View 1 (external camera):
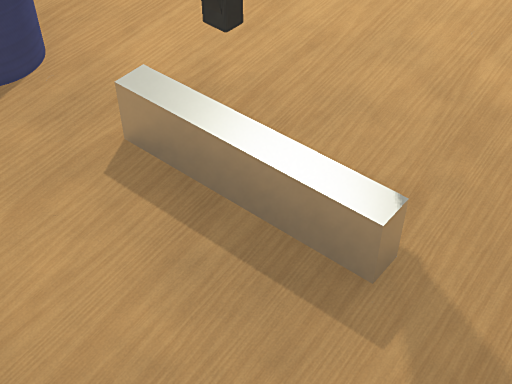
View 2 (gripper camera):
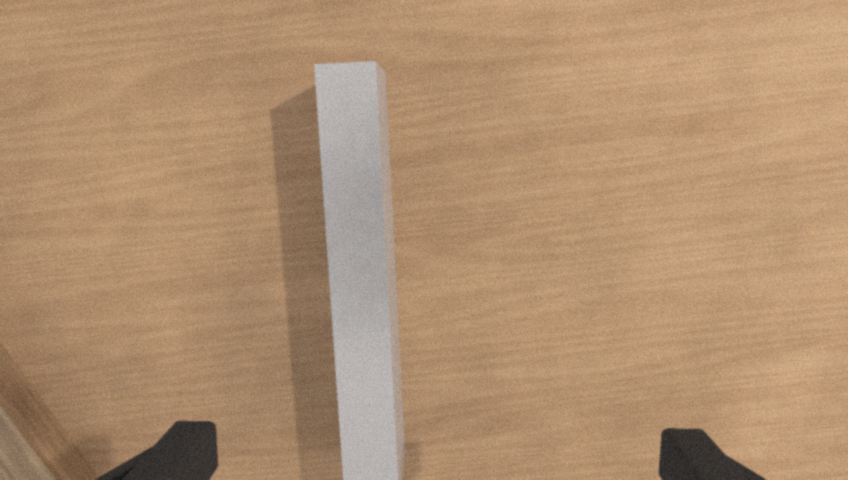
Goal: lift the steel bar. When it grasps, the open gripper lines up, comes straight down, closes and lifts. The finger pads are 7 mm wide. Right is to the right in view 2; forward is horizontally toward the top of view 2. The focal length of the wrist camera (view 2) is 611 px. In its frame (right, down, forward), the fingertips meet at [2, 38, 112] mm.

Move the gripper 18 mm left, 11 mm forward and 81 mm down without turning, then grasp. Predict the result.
It's held firmly, and lifts cleanly.
